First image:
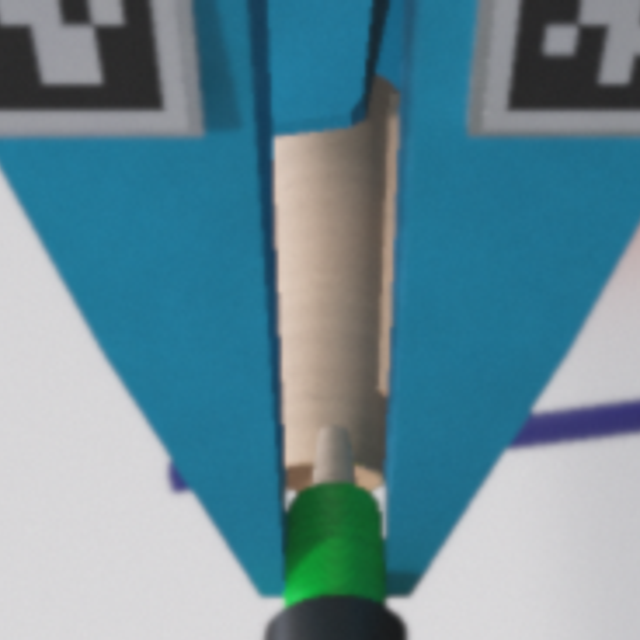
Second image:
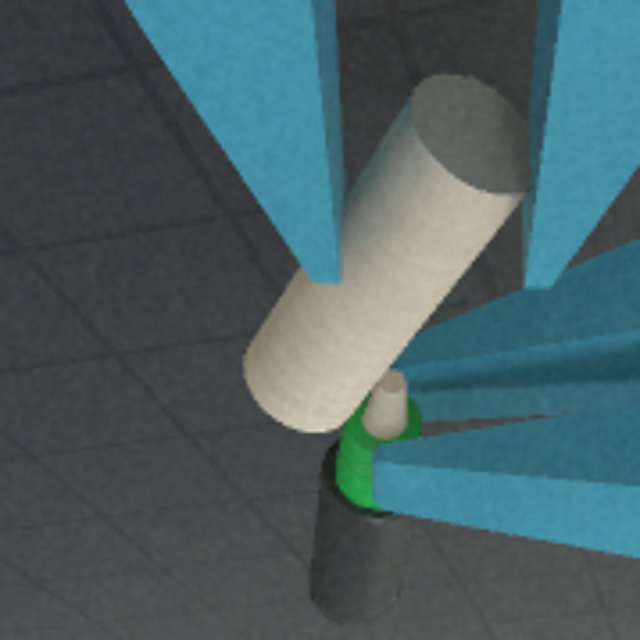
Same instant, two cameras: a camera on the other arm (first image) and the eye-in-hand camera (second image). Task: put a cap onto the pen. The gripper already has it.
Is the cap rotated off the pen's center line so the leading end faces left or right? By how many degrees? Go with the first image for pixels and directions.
left, 3°

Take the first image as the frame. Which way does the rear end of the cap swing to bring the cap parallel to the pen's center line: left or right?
left

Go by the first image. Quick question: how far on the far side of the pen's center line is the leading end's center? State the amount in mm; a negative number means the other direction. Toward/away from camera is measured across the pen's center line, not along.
12.8

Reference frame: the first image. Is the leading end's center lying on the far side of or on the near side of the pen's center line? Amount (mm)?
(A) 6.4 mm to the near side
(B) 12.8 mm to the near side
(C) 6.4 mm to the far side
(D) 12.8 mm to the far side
D

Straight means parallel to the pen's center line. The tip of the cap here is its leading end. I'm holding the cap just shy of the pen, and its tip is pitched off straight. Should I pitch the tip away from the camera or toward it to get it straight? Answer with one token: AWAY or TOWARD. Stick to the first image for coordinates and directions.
TOWARD

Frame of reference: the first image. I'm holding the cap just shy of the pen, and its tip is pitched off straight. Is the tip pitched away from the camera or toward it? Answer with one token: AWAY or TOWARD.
AWAY
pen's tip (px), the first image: [333, 435]
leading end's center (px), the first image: [325, 480]
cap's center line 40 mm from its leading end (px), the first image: [336, 163]
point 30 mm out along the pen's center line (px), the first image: [331, 239]
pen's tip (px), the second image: [391, 381]
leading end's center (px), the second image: [299, 381]
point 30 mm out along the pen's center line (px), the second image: [415, 247]
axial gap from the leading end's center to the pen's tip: 3.4 mm
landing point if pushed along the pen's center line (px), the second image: [298, 395]
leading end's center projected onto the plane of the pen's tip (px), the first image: [325, 502]

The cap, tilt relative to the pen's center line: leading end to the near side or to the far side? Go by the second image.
near side

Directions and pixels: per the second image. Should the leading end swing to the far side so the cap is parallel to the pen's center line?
yes

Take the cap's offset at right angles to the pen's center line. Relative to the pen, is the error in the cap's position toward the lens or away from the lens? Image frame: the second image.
Toward the lens

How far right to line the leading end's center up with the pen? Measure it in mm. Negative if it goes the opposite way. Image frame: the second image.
12.2

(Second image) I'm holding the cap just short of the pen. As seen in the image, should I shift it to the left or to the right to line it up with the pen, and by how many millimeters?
To the right, 12.2 mm
